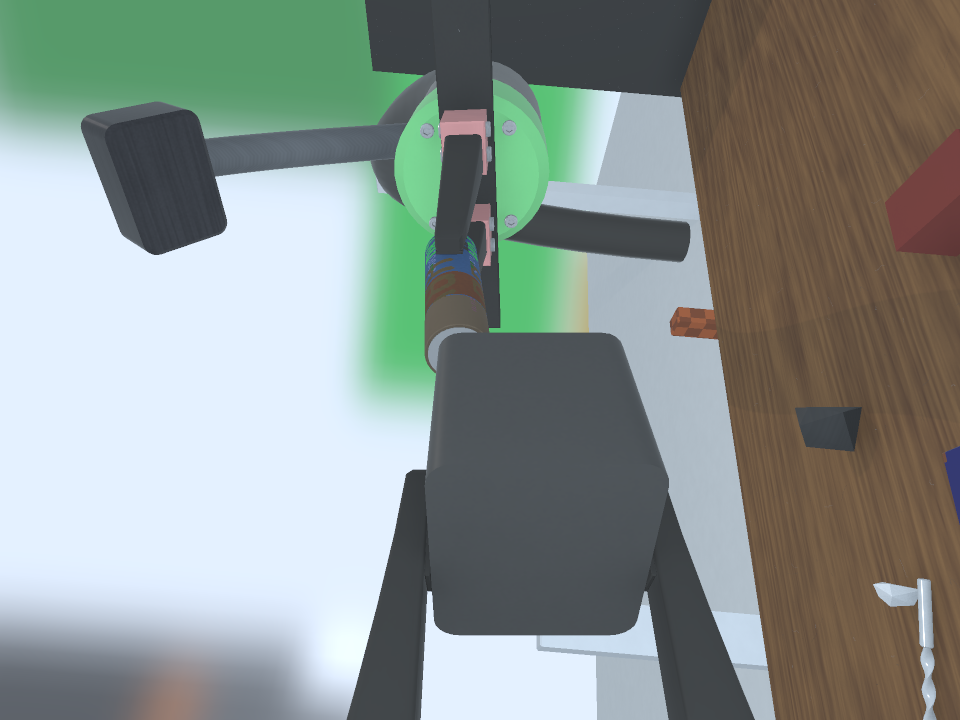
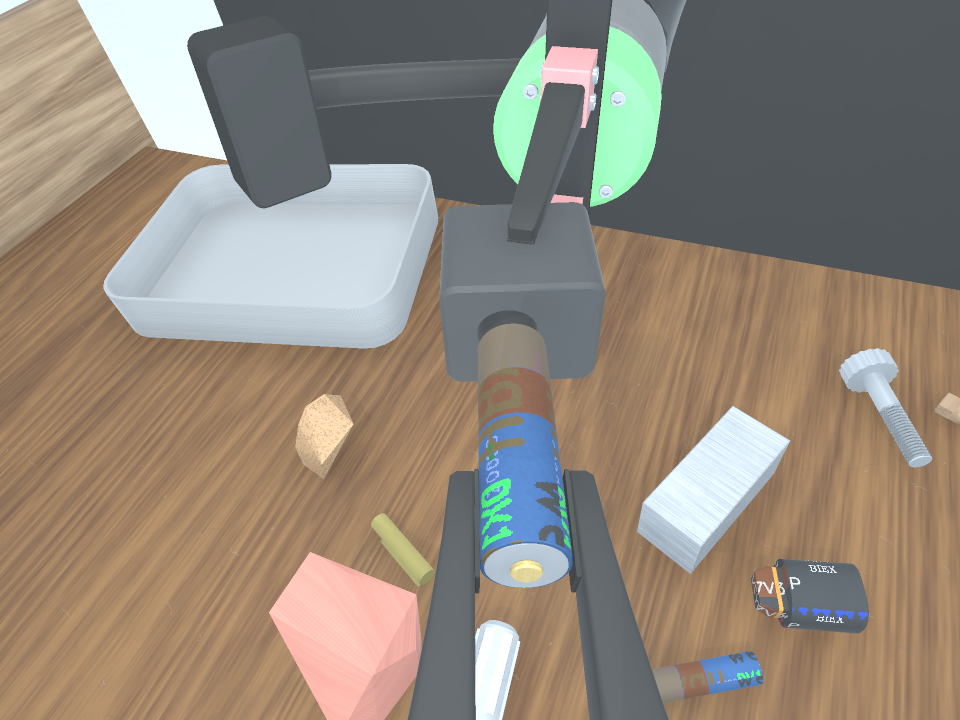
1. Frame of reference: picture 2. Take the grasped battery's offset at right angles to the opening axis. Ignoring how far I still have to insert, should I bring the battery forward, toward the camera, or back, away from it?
I should bring it back.
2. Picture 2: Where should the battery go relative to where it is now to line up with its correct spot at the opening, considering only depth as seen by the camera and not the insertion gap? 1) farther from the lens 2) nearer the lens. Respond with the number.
1
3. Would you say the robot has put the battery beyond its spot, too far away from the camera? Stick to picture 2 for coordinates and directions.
No
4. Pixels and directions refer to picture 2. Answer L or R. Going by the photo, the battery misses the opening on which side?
R
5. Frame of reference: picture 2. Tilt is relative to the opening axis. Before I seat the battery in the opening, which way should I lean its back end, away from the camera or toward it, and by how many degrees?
Away from the camera, by 4 degrees.
